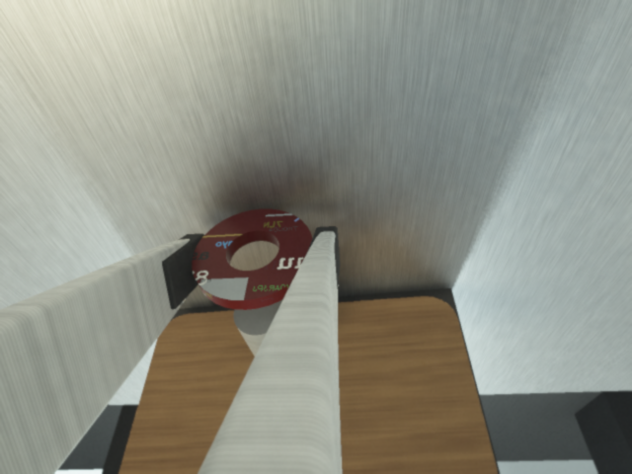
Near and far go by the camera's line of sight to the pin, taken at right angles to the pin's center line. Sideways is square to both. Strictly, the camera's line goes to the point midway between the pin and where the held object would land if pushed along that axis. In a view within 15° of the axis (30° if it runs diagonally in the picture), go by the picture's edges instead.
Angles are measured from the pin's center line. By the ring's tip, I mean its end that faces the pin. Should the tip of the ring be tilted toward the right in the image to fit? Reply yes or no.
yes
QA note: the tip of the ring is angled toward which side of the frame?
Left
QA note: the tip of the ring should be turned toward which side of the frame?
Right
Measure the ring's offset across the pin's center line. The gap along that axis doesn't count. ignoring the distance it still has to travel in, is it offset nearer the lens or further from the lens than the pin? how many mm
further from the lens, 15 mm
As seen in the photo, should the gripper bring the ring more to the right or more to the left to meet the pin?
It should bring it more to the left.
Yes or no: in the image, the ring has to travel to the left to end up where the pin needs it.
Yes
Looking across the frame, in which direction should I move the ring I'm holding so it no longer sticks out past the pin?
To the left.
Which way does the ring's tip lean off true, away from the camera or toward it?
Toward
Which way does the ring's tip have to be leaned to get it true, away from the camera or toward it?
Away
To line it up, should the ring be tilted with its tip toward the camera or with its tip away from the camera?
Tilt it 2.6° with its tip away from the camera.
